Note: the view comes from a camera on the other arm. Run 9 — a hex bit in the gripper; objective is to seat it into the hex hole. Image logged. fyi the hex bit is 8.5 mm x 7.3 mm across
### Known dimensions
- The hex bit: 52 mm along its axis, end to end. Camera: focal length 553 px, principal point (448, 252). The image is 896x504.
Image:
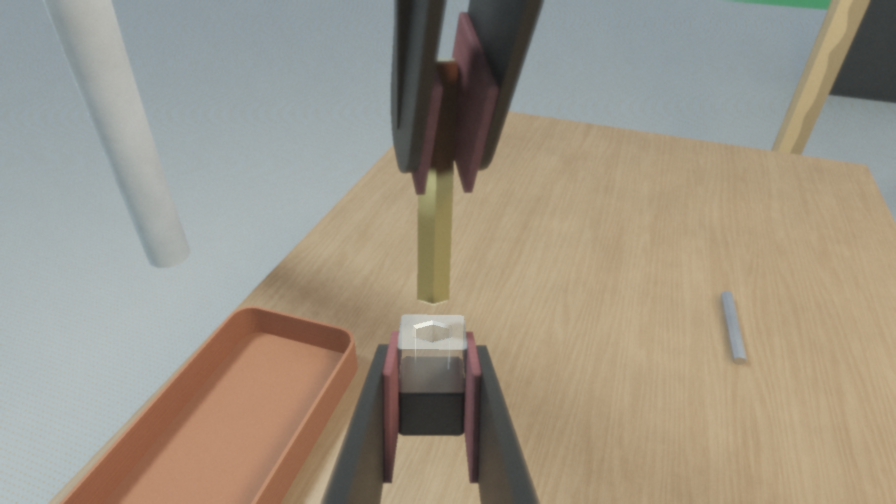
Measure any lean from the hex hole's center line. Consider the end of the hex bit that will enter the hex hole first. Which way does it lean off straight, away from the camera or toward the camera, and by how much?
Away from the camera, 5°
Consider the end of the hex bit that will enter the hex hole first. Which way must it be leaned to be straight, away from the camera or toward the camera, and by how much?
Toward the camera, 5°
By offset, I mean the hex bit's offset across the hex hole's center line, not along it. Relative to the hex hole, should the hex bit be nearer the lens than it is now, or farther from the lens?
Nearer
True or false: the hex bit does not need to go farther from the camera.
True
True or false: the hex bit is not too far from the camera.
False
